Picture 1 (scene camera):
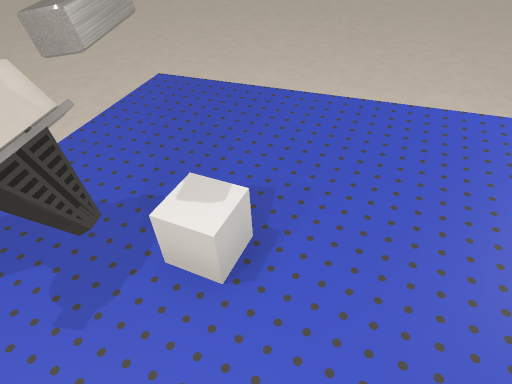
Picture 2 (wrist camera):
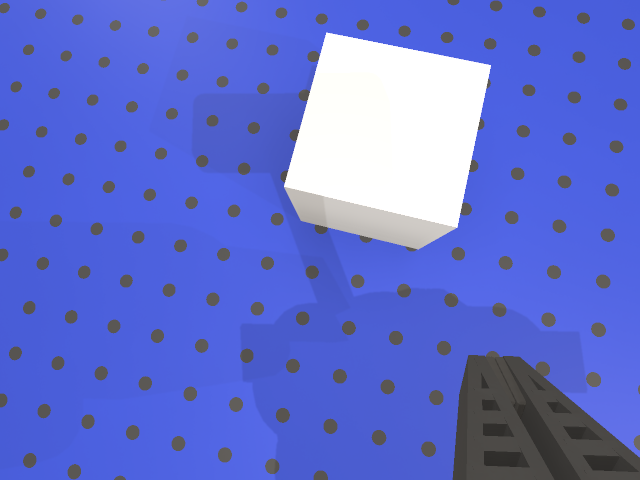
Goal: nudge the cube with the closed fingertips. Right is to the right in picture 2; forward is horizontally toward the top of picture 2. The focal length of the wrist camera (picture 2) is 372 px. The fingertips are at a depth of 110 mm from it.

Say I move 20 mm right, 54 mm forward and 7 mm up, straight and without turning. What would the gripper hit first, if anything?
Nothing

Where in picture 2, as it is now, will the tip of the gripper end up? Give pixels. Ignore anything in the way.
(554, 189)

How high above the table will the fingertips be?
53 mm
